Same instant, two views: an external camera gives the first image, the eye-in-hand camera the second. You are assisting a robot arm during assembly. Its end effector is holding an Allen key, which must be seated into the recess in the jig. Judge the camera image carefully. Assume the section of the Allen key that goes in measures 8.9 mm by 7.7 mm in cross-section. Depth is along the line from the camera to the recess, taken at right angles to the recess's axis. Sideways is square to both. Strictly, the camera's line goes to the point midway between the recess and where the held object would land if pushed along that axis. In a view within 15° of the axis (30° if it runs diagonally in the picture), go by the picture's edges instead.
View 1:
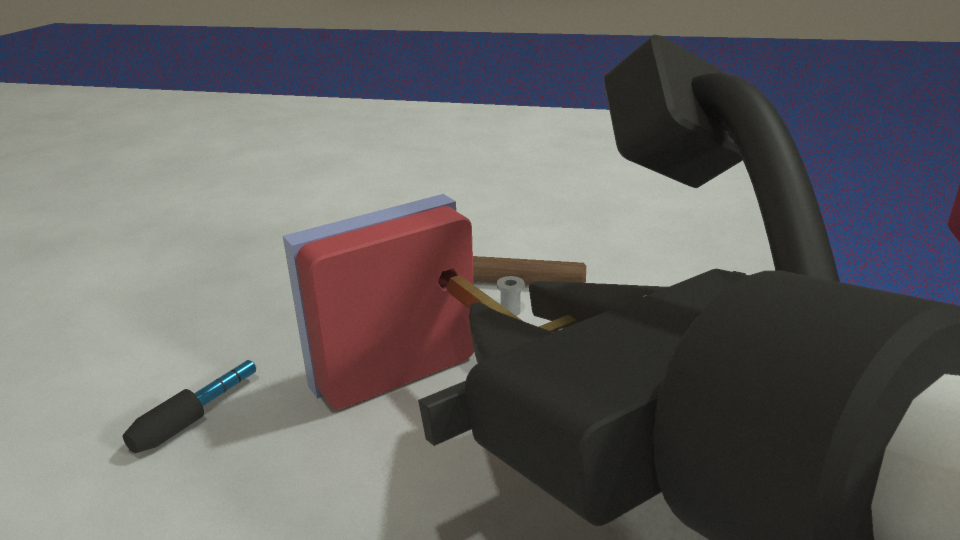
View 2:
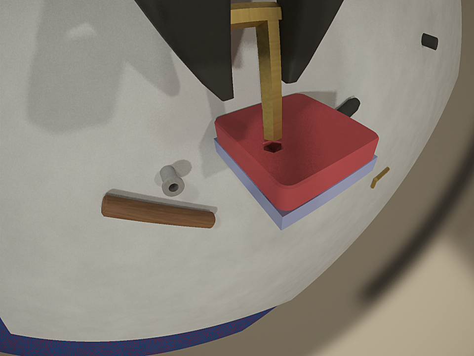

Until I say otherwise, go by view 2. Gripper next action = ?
It's lined up and straight, so push it straight in.
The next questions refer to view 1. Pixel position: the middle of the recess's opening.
[448, 279]
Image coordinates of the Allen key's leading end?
[454, 284]
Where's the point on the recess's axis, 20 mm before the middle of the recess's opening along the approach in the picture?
[475, 300]
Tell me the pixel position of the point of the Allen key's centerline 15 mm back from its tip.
[475, 299]
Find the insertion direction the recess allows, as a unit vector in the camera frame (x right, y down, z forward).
[-0.54, -0.38, 0.75]
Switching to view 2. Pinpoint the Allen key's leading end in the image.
[272, 136]
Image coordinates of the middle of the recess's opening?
[272, 145]
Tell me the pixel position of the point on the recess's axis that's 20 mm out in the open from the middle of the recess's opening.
[271, 105]
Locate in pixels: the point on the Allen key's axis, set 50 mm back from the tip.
[266, 16]
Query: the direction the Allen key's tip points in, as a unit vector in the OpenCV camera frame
[0.12, 0.71, 0.69]
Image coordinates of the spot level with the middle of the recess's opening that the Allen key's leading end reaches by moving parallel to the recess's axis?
[272, 145]
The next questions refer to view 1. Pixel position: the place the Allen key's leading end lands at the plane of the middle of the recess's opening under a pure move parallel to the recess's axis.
[448, 279]
